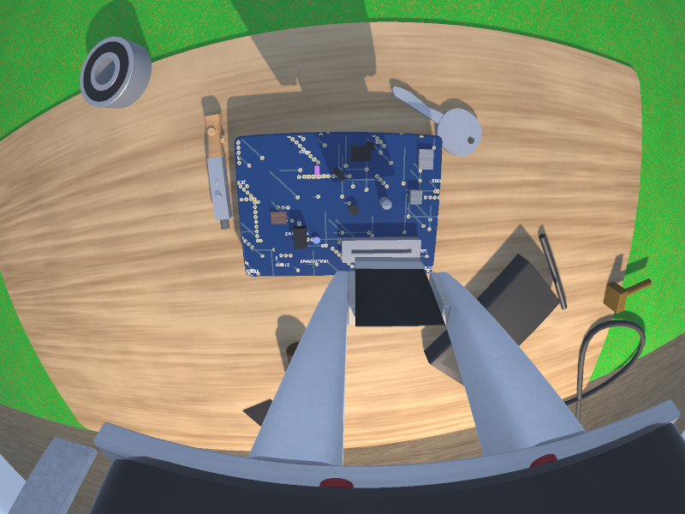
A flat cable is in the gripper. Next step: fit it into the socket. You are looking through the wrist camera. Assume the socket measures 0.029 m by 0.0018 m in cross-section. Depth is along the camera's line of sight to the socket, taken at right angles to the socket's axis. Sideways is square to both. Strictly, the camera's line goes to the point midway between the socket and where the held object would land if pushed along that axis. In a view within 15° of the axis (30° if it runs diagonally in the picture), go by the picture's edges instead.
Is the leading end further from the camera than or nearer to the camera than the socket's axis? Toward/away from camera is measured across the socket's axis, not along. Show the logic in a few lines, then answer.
Leading end at (387, 258), socket at (382, 251)
Gap along the axis ≈ 16.3 mm
Pushed straight in, it lands at (381, 245)
Its miss has a component of 5.2 px nearer to the camera
Scale that way ≈ 1.95 px/mm
Offset = 5.2 / 1.95 = 2.7 mm
Final answer: Nearer
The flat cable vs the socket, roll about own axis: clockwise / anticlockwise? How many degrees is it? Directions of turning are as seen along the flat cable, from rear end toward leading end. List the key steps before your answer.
Across its leading end, its midline runs from (355, 257) to (418, 258)
Matched to the socket, that would run from (355, 257) to (418, 258)
So it's rolled about 0°
Final answer: 0 degrees
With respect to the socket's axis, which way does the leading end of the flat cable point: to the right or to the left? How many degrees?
6 degrees right
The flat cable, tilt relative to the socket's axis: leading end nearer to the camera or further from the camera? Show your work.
Leading end at (387, 258)
30 mm back along its center line: (395, 297)
If it were straight, that would be at (402, 289)
The difference has a component of 4.7 px further from the camera
At about 2.51 px/mm, that's 4.7 / 2.51 = 1.9 mm
Its rear end leans asin(1.9 / 30) = 4° that way, so its leading end points nearer to the camera
Final answer: Nearer
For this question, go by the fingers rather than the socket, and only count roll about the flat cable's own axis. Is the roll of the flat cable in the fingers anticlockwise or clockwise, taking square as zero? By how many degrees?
0 degrees
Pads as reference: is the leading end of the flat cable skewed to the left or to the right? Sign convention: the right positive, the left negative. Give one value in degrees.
0
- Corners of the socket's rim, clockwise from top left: (351, 250), (411, 249), (411, 252), (351, 253)
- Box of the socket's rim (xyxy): [351, 249, 411, 253]
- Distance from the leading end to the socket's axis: 2.8 mm
